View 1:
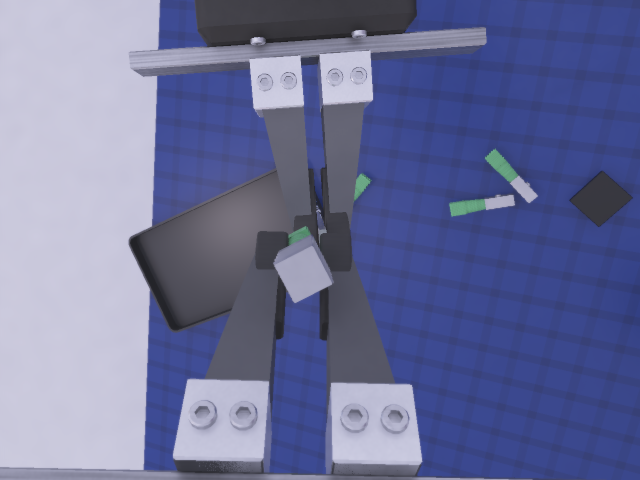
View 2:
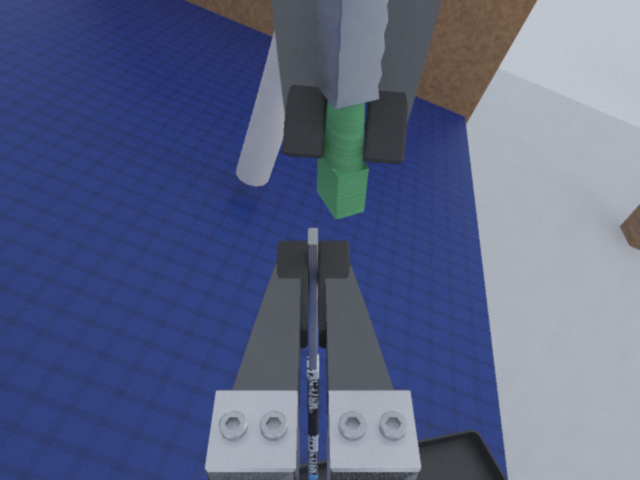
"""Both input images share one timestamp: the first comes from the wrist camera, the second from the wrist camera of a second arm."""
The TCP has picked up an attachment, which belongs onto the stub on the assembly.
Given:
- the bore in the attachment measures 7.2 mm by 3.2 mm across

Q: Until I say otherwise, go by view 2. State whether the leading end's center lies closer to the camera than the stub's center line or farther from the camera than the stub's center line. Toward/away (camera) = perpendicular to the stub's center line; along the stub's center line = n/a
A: farther
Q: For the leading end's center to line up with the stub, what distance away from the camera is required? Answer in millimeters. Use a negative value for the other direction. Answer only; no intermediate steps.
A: -1
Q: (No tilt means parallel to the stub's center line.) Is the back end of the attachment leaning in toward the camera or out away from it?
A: toward
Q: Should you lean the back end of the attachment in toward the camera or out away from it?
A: away
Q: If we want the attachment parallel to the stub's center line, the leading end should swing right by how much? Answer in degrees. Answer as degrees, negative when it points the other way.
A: 1
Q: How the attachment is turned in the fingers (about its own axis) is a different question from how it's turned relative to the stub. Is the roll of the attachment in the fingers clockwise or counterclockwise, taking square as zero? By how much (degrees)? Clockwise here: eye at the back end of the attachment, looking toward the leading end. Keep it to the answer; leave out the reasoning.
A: 29° counterclockwise
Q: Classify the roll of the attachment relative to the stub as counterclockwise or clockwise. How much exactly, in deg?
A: 23° counterclockwise
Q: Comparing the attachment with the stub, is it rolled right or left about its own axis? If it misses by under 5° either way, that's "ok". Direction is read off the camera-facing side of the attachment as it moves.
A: right
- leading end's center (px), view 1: (304, 247)
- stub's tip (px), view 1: (323, 239)
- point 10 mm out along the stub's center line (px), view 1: (324, 243)
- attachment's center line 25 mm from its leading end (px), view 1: (303, 257)
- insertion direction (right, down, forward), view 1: [-0.03, -0.16, 0.99]
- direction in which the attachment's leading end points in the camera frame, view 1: [-0.01, -0.09, 1.00]
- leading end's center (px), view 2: (339, 201)
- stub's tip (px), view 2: (313, 236)
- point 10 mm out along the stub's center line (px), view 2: (313, 207)
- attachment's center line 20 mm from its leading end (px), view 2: (344, 136)
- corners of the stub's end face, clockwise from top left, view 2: (308, 228), (318, 228), (318, 244), (308, 244)
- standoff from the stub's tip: 12 mm
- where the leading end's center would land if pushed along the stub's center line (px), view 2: (338, 235)
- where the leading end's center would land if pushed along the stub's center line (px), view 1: (303, 241)
